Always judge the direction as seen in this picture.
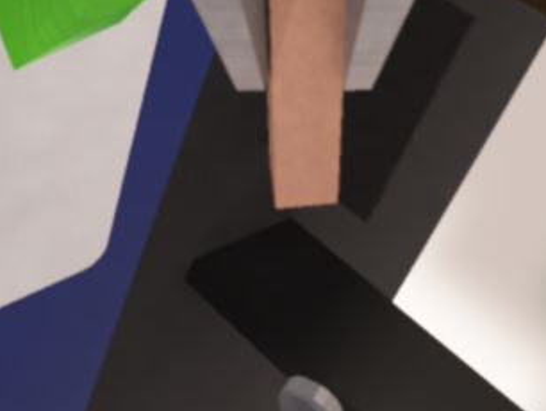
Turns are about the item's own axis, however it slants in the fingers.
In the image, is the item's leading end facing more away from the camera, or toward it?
away

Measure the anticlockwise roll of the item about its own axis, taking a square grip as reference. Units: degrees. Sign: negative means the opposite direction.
7

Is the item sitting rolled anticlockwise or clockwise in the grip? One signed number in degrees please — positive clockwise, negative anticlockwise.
-7
